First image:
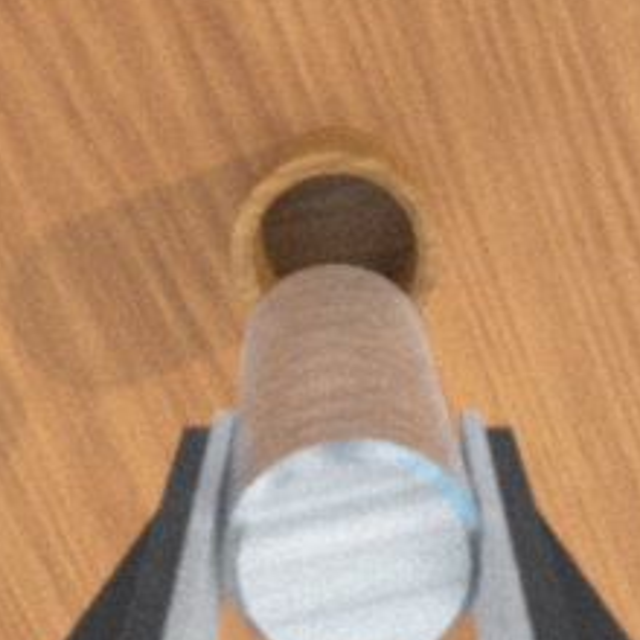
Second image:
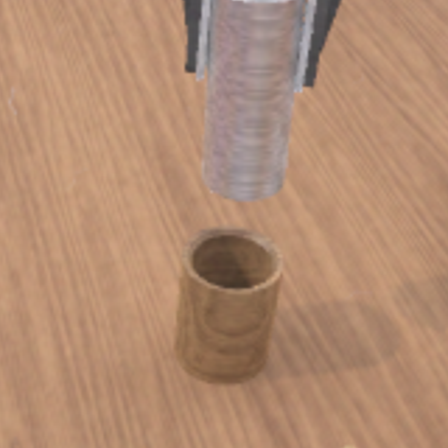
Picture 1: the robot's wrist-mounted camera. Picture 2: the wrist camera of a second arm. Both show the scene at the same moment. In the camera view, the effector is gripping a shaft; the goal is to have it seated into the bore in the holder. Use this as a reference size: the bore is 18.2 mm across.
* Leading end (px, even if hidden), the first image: [334, 349]
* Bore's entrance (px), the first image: [335, 257]
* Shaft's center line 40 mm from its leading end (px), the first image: [351, 532]
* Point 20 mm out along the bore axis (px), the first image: [333, 296]
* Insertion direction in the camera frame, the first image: [0.00, -0.25, 0.97]
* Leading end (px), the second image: [242, 181]
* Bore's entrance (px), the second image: [233, 258]
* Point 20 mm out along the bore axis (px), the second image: [242, 186]
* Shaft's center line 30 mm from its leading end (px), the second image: [253, 53]
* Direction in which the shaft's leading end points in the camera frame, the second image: [-0.04, 0.80, 0.60]
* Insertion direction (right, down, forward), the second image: [-0.07, 0.74, 0.67]
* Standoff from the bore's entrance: 16.6 mm
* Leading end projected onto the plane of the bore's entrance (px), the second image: [235, 240]
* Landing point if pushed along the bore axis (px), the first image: [335, 311]
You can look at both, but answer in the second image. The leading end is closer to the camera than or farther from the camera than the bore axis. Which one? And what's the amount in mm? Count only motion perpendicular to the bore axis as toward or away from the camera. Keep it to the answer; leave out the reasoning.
Farther, 6.1 mm
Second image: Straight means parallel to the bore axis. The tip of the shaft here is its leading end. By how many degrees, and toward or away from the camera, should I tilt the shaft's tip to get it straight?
5 degrees, away from the camera.
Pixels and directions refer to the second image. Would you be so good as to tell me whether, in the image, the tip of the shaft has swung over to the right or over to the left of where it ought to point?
It has swung 2° over to the right.
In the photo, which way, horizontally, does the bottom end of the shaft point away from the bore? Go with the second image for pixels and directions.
Right
